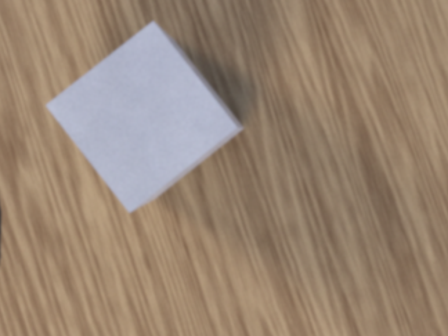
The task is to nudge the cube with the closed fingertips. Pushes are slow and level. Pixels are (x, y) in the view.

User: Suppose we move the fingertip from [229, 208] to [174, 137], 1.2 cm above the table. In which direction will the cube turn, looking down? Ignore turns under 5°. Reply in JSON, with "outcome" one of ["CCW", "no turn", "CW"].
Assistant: {"outcome": "no turn"}
